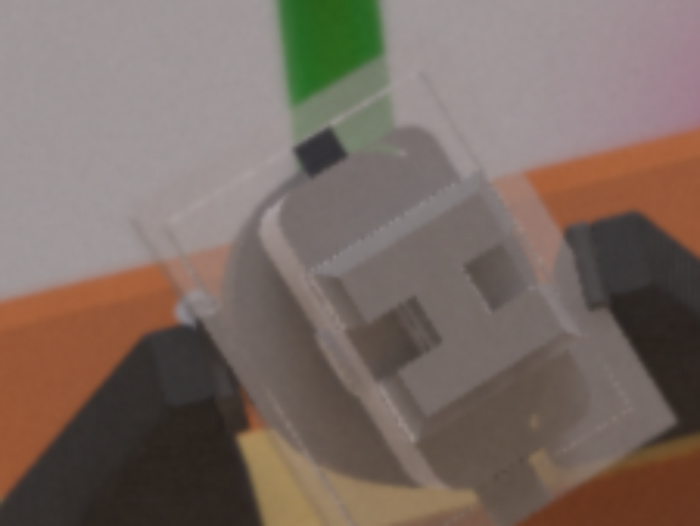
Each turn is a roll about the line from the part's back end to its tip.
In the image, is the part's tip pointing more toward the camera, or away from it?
Toward
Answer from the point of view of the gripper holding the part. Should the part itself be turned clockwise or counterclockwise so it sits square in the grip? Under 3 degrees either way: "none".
Counterclockwise
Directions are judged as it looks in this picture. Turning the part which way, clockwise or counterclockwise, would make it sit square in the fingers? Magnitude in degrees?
17 degrees clockwise
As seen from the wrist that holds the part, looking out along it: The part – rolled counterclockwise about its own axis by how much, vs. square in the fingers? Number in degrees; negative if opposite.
-17
